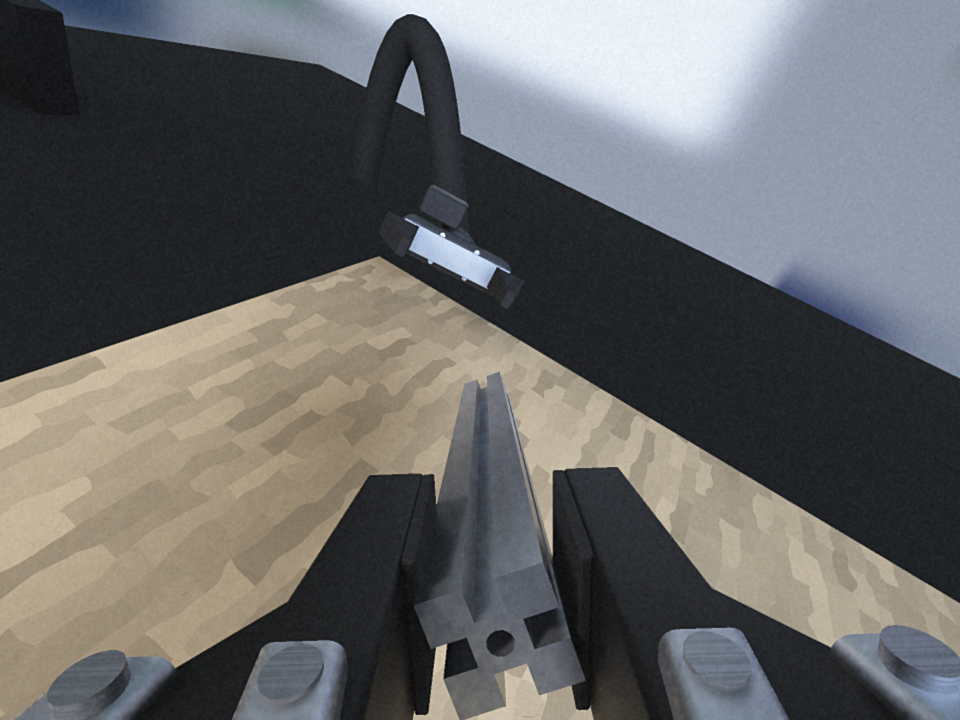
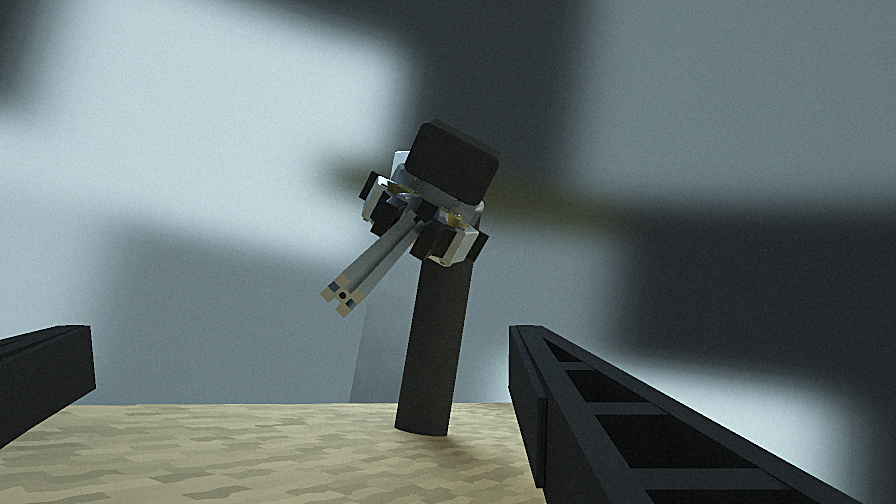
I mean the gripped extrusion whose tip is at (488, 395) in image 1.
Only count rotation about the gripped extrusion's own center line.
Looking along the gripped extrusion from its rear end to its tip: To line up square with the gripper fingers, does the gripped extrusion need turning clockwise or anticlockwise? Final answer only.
clockwise

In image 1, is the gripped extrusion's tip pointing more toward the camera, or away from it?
away

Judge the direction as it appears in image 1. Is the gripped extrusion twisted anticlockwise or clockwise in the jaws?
anticlockwise
